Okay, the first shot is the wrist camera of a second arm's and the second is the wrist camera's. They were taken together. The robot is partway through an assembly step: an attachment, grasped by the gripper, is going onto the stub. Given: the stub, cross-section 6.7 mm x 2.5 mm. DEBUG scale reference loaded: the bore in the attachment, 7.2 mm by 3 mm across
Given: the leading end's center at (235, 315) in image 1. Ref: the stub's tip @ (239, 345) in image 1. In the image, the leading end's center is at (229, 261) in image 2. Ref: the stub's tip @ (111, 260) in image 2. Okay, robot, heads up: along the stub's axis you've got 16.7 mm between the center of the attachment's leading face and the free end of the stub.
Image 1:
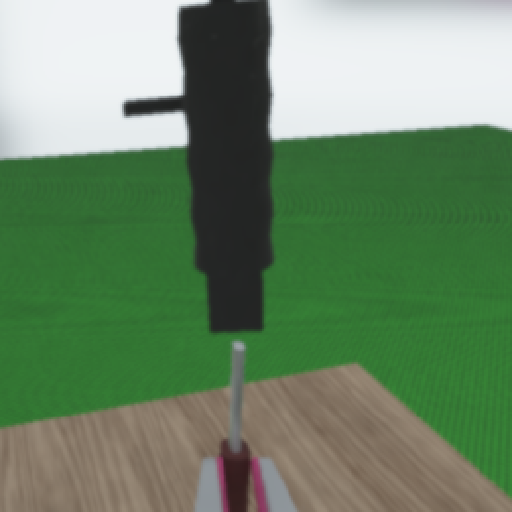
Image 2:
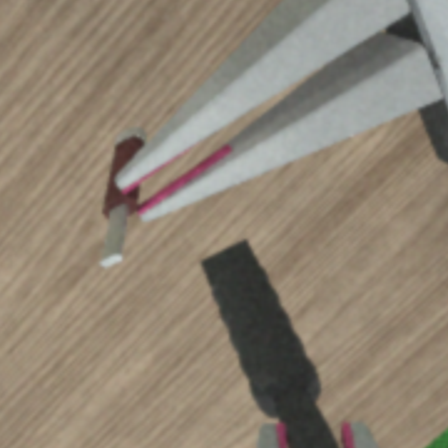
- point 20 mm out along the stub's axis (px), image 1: (242, 265)
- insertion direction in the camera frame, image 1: [0.00, 0.96, 0.28]
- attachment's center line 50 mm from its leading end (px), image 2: (288, 393)
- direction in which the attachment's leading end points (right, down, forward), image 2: [-0.25, -0.58, 0.78]
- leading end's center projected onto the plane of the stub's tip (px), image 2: (227, 226)
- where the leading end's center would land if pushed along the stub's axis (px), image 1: (232, 399)
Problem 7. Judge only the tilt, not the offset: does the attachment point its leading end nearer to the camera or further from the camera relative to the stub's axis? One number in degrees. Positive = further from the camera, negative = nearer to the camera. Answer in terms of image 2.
+2.0
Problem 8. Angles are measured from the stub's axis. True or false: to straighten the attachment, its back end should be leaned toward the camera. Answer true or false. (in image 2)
false
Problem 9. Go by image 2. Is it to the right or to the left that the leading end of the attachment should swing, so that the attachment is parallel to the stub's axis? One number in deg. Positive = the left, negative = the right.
-13.2
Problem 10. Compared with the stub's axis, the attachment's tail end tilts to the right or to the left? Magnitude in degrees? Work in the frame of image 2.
right, 13.2 degrees
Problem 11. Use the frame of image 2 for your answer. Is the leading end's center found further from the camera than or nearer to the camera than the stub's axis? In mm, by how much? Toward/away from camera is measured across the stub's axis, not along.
nearer, 14.6 mm
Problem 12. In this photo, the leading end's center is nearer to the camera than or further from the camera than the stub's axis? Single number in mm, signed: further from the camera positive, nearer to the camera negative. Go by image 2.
-14.6
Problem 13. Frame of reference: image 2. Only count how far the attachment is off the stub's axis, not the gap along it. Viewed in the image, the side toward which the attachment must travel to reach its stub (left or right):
Left
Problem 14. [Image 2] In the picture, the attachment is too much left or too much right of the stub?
Too much right
